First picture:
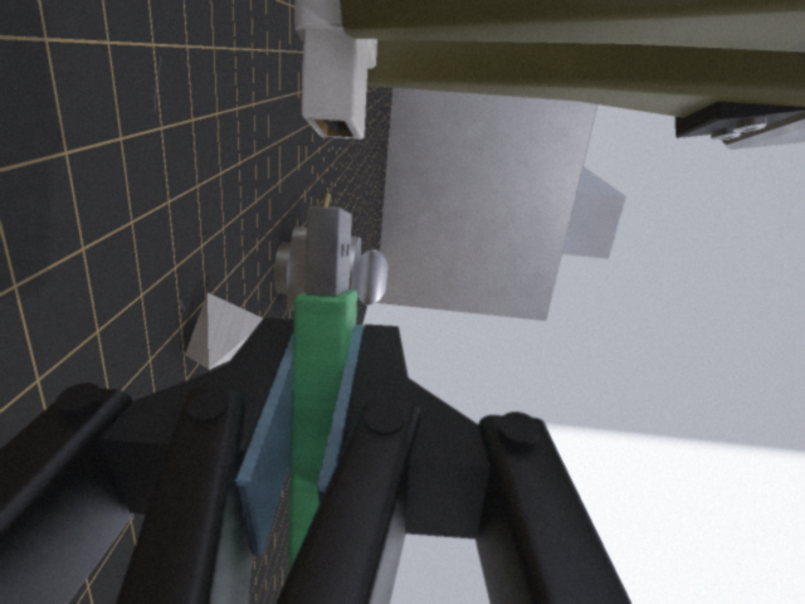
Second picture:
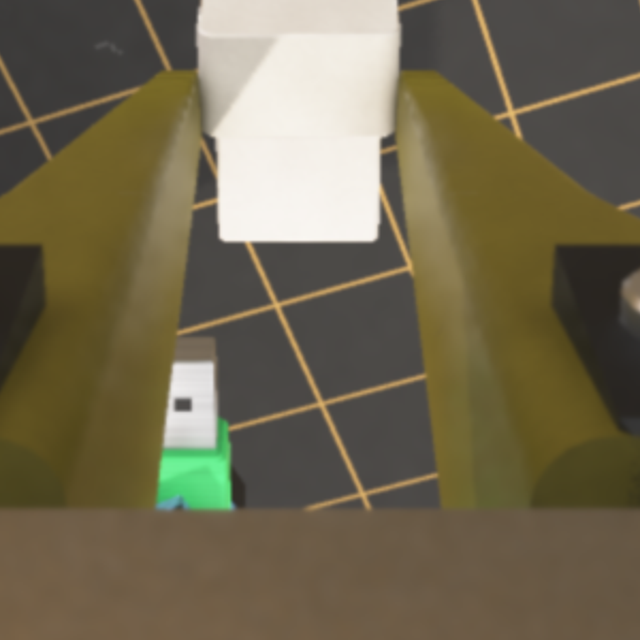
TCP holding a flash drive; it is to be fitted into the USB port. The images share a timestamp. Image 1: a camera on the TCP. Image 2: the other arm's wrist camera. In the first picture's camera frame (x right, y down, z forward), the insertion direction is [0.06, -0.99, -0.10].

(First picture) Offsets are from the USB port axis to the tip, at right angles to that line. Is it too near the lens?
Yes
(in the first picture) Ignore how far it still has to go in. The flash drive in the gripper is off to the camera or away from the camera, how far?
To the camera, 15.1 mm.
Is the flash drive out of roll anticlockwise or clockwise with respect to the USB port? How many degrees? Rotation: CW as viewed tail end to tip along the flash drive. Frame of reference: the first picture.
0°
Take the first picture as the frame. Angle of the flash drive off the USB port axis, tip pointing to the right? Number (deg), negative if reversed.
-1
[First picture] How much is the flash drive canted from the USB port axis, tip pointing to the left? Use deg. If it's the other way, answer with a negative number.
+1
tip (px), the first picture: (331, 209)
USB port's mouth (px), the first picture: (335, 128)
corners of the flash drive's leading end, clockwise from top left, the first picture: (306, 205), (340, 207), (352, 213), (323, 211)
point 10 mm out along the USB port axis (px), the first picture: (332, 188)
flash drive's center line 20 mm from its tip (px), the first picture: (326, 346)
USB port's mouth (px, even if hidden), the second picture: (298, 219)
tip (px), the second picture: (157, 348)
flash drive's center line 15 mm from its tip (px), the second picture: (163, 457)
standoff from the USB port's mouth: 14.6 mm
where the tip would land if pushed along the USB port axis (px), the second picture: (151, 233)
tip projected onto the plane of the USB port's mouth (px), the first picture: (335, 105)
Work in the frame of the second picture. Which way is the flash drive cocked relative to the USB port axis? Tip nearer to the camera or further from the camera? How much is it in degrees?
1° further
